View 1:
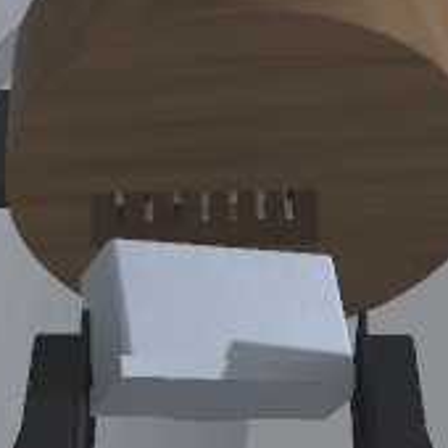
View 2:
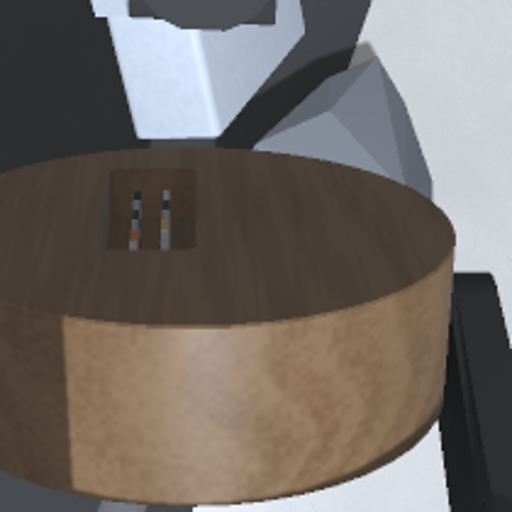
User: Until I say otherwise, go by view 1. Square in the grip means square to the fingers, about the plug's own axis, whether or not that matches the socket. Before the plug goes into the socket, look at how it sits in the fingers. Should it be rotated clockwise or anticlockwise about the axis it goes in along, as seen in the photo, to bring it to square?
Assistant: It should be rotated anticlockwise.

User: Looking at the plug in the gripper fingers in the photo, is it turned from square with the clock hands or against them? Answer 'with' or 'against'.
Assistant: with

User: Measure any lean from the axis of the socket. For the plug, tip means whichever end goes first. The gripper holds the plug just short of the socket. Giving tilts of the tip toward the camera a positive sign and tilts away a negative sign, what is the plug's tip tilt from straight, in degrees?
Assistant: +12.4°

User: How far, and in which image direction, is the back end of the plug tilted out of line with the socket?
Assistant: 7.3° to the right

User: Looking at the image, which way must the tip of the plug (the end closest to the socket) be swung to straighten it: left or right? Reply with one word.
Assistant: right

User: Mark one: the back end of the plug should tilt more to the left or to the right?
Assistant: left

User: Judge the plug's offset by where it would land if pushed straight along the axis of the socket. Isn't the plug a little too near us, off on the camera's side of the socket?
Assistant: Yes

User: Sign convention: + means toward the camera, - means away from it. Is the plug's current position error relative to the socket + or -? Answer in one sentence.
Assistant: The error is +.

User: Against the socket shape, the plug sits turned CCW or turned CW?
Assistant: CW

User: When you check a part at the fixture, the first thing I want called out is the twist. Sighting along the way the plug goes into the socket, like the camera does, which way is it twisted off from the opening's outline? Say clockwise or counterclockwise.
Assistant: clockwise

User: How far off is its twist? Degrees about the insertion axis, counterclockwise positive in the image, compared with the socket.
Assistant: -24.1
